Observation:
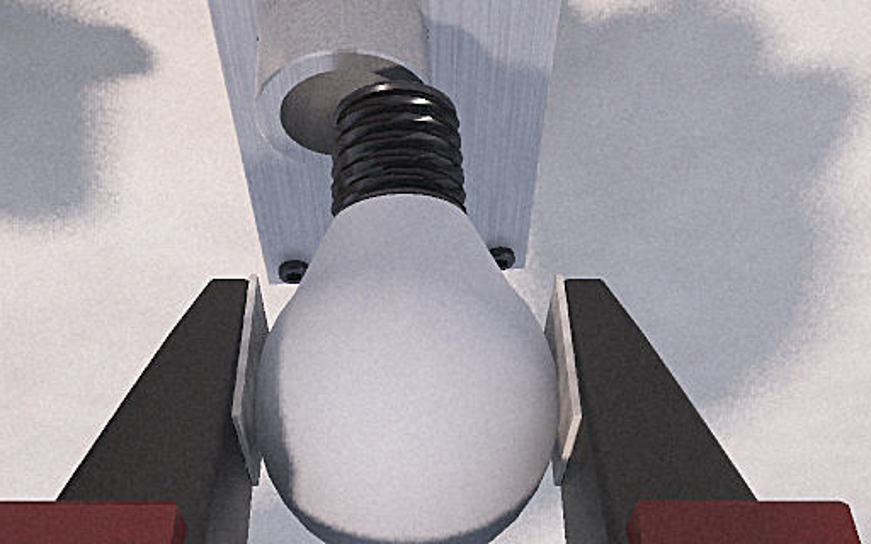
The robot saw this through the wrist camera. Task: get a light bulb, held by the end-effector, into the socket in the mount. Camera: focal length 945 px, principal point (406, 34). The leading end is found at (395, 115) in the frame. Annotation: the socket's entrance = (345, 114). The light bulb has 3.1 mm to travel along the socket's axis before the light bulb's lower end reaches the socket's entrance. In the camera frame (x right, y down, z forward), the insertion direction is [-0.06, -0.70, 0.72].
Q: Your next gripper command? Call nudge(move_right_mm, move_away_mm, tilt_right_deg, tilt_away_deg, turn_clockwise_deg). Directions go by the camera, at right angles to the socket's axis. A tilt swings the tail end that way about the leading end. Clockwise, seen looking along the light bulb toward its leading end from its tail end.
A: nudge(-6.7, 3.0, 1, -6, 0)
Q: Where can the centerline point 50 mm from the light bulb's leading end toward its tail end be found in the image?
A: (411, 529)
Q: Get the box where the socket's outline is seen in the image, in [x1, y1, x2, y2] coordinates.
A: [279, 69, 410, 155]
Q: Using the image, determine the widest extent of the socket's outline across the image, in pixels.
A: 131 px
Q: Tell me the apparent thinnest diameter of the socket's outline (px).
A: 86 px
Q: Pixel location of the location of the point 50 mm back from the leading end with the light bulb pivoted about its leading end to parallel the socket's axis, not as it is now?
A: (424, 513)
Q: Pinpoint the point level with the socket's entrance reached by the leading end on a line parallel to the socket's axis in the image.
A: (393, 97)
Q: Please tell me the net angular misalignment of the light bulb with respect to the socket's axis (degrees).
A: 6 deg
